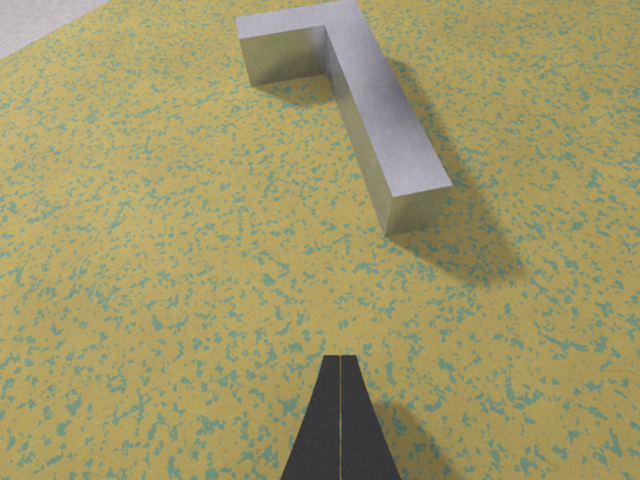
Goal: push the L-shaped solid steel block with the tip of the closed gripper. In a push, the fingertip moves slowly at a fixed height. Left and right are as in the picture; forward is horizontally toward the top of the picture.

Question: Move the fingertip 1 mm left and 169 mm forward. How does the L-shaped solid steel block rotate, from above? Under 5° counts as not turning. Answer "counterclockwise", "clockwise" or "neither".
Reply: neither
